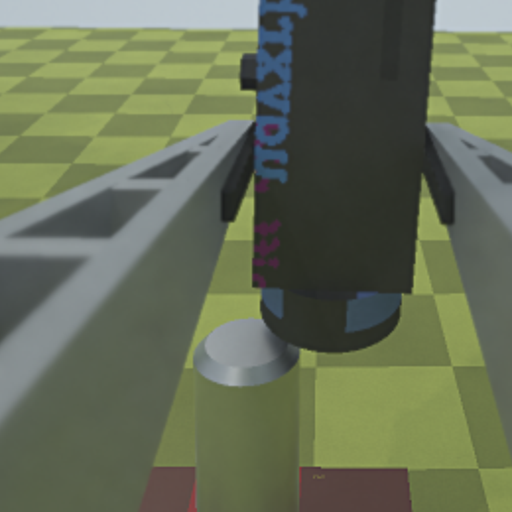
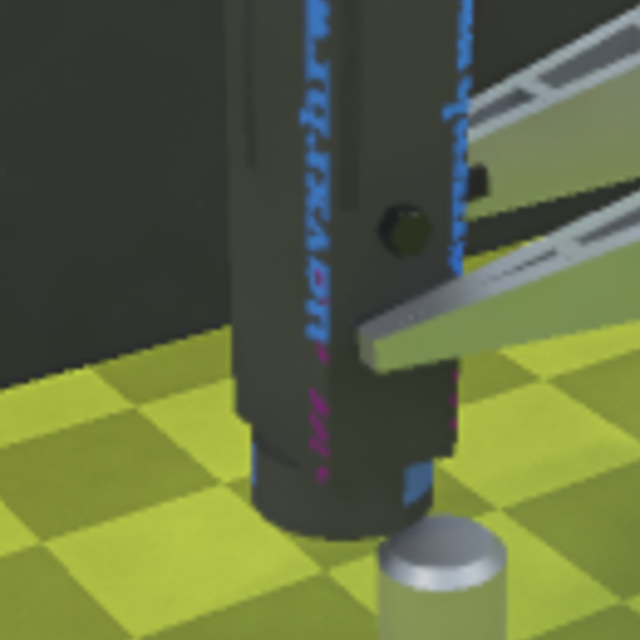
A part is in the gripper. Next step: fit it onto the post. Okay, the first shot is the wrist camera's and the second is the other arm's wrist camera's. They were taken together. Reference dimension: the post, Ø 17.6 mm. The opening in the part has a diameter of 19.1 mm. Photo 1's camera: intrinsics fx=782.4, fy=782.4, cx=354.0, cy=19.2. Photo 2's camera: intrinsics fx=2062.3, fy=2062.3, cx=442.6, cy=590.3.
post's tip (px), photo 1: (247, 341)
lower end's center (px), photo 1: (330, 307)
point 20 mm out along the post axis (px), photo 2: (439, 408)
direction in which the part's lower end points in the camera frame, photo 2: [-0.03, 0.87, 0.49]
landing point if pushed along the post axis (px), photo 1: (330, 318)
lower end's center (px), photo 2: (342, 499)

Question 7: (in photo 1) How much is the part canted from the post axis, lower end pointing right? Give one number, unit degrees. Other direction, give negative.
-2

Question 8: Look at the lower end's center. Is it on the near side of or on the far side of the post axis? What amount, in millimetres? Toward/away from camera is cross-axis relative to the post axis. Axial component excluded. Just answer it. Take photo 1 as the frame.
6 mm to the far side

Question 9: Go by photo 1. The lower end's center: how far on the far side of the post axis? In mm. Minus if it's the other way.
6
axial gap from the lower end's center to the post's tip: 2 mm
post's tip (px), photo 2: (441, 541)
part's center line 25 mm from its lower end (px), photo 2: (343, 327)
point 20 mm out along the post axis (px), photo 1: (246, 229)
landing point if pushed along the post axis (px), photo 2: (342, 512)
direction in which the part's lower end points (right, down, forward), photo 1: [-0.05, 0.97, 0.25]
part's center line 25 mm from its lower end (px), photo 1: (337, 176)

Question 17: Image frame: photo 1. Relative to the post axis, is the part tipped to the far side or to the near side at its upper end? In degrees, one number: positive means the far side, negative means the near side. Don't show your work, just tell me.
-4

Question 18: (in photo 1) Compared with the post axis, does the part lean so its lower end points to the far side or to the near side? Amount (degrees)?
4° to the far side

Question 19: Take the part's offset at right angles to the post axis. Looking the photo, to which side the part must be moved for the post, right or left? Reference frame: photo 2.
Right

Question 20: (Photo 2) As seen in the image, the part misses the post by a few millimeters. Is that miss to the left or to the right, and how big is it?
To the left, 13 mm

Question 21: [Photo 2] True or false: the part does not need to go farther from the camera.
True
